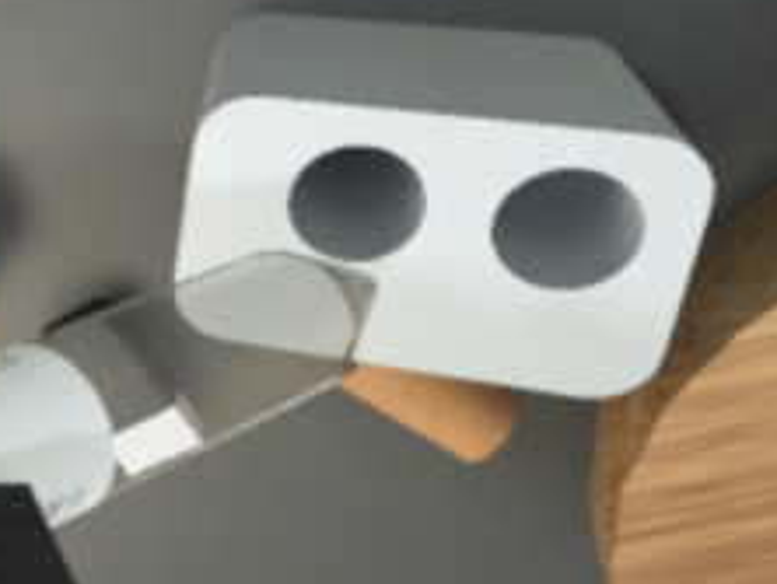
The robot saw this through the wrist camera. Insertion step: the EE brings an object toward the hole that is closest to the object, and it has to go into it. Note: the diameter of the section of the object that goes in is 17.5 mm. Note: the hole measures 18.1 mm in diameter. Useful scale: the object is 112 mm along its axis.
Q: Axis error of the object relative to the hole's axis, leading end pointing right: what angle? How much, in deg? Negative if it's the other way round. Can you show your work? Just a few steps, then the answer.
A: Leading end at [361, 287]
50 mm back along its center line: [83, 411]
If it were straight, that would be at [381, 508]
The difference has a component of 293.4 px left
At about 10.97 px/mm, that's 293.4 / 10.97 = 26.7 mm
Its rear end leans asin(26.7 / 50) = 32° that way, so its leading end points right
So: 32
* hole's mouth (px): [355, 204]
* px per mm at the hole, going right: 7.7
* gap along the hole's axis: 32.2 mm
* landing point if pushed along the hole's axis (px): [352, 197]
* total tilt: 33 degrees
